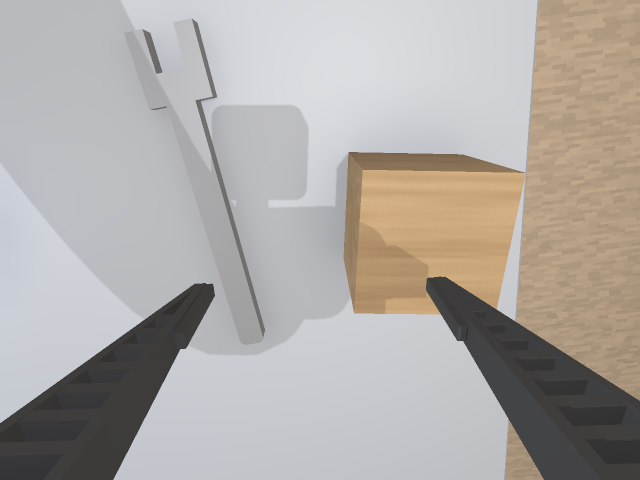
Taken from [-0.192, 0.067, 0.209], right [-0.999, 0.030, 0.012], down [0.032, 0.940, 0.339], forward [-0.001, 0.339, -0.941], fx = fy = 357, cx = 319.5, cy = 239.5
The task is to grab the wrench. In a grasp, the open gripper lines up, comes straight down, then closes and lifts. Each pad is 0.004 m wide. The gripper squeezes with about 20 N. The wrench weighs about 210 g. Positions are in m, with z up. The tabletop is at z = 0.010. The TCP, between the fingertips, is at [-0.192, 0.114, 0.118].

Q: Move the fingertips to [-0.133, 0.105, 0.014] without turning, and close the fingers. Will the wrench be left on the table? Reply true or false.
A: false

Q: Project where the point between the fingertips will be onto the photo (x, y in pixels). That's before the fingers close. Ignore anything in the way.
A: [211, 188]

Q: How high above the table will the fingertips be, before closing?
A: 0.004 m

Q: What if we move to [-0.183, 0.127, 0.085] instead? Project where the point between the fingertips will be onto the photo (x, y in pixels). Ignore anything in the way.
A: [297, 278]

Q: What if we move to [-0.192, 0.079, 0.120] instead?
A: [316, 162]

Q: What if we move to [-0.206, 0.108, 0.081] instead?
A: [357, 226]

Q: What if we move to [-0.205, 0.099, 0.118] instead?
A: [368, 236]

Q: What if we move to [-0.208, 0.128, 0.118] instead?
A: [375, 326]

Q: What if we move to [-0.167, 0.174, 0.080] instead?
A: [266, 373]

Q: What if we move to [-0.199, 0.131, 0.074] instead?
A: [338, 275]

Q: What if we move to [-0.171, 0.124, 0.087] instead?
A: [264, 276]
